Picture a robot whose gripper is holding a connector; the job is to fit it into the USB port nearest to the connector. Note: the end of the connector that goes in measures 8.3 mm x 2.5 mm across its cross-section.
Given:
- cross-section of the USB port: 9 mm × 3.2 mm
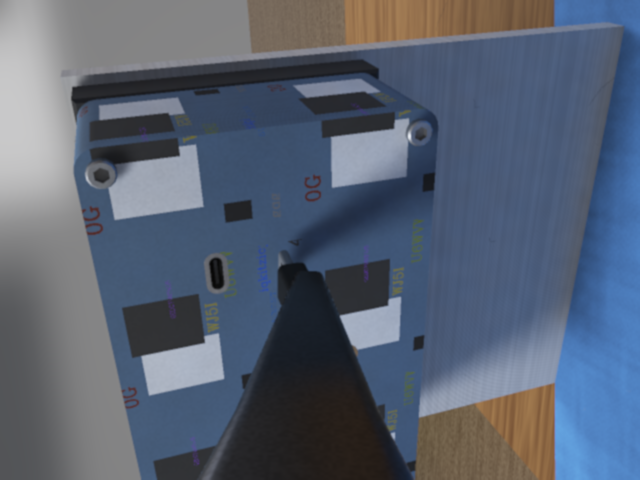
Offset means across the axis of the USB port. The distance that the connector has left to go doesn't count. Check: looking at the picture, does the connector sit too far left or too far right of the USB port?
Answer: Too far right
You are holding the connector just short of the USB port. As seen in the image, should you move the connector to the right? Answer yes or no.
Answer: No
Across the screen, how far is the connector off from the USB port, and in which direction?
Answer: 16 mm to the right
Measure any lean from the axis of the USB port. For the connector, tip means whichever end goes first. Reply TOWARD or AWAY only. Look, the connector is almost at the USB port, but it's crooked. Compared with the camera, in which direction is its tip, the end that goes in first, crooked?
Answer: TOWARD
